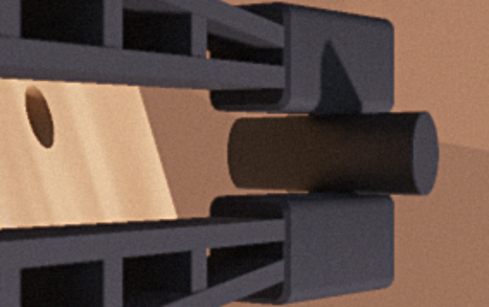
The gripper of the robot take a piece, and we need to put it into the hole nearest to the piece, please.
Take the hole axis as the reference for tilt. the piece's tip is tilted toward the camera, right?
no
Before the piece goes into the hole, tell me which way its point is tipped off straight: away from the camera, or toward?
Away
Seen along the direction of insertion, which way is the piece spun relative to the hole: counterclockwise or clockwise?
It's spun clockwise.
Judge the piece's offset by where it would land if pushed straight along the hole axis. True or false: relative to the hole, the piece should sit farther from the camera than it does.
False
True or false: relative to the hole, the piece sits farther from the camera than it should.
True
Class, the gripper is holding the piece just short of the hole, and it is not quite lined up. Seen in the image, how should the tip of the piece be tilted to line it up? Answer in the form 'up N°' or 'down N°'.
down 3.5°
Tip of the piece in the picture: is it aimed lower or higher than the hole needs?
higher
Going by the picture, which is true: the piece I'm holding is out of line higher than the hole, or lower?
lower
